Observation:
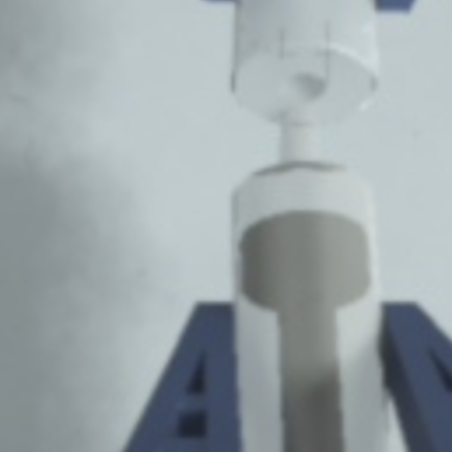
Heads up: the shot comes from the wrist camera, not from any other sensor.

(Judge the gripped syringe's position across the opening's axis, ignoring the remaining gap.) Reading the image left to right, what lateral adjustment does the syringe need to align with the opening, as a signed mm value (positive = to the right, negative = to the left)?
+0.8 mm
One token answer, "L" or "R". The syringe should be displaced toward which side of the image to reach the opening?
R
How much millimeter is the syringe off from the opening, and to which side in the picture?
0.8 mm to the left
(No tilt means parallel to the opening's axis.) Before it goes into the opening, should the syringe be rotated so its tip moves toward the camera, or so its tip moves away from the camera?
It should be rotated so its tip moves toward the camera.
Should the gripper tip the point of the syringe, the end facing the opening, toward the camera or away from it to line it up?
Toward the camera
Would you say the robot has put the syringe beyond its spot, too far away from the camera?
Yes
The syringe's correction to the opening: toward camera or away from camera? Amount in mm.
Toward camera, 5.8 mm.
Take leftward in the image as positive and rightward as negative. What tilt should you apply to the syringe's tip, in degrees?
-3°
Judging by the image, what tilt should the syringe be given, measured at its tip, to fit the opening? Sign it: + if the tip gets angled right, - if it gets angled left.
3°
